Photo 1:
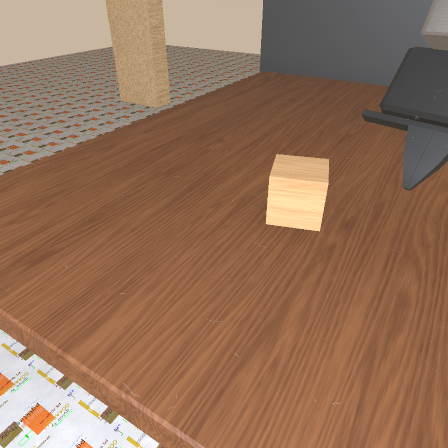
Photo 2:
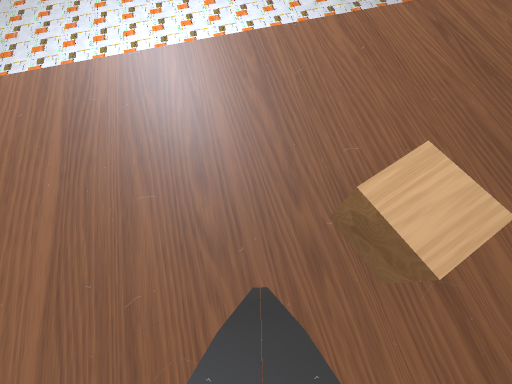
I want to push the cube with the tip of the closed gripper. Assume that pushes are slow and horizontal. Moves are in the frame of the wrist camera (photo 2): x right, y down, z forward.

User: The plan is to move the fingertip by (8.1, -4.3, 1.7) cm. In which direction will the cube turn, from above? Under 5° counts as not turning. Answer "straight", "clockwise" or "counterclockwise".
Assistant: clockwise

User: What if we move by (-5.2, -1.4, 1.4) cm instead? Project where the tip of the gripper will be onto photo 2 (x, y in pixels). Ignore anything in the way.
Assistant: (155, 249)

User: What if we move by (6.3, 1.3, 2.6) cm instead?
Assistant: (375, 293)

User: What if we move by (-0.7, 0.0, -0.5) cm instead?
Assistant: (244, 295)

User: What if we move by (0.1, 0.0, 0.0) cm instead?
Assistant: (262, 290)

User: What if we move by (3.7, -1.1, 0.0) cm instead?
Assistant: (345, 265)
